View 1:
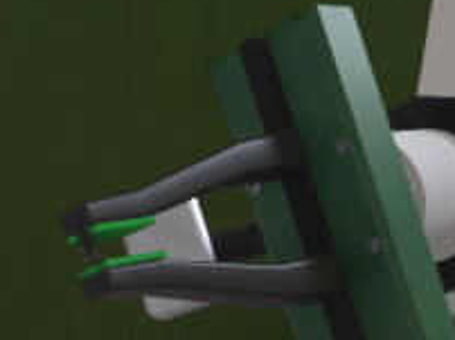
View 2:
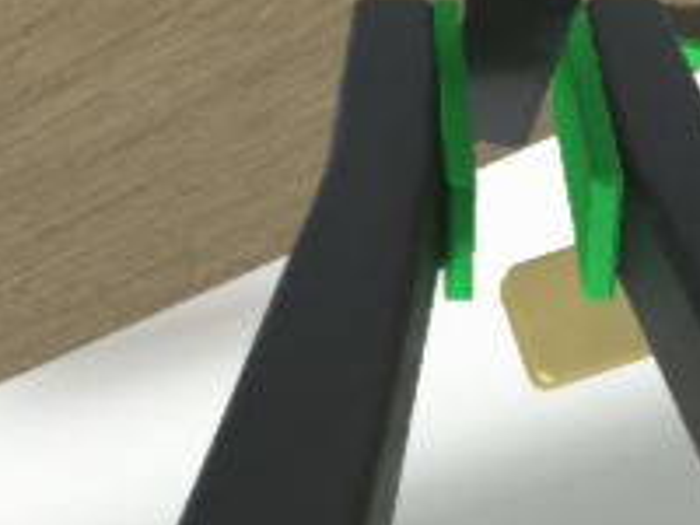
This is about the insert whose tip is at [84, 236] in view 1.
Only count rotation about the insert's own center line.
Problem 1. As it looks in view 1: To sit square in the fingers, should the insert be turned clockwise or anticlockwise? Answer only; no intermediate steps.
clockwise
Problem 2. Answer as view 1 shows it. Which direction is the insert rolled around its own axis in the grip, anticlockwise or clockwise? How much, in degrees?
anticlockwise, 11.0 degrees
